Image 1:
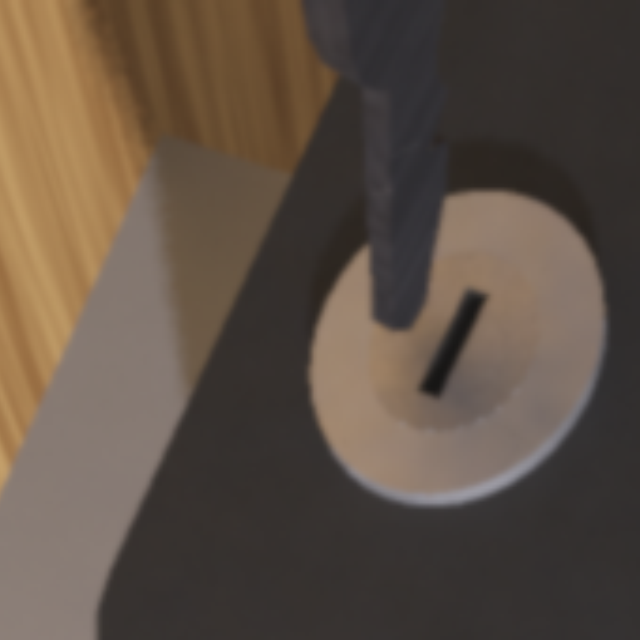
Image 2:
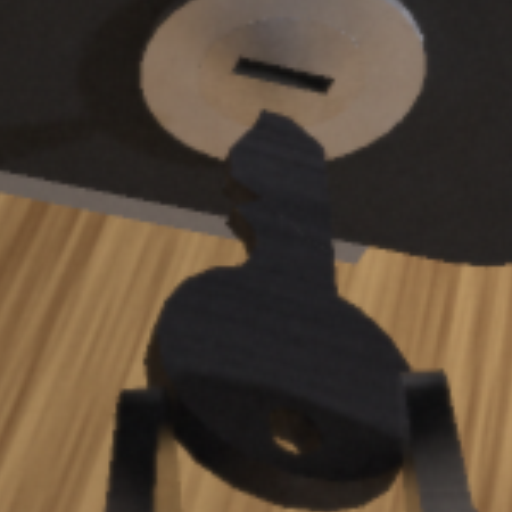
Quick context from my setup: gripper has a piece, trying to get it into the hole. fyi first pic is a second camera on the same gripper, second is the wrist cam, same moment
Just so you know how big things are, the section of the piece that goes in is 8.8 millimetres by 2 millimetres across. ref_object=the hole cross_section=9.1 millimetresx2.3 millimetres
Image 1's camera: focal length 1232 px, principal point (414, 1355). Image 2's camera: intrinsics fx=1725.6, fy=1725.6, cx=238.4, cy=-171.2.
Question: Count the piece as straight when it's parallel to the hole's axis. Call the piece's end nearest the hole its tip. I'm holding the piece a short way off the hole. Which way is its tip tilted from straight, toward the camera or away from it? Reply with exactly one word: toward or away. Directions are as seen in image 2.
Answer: away
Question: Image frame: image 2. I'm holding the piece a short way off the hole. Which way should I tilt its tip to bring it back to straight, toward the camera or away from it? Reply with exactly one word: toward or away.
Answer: toward
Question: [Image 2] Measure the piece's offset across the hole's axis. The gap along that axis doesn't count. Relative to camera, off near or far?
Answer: Far
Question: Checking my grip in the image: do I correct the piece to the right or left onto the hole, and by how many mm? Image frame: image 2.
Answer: Right, 1.2 mm
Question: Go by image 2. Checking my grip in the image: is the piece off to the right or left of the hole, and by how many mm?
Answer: Left, 1.2 mm
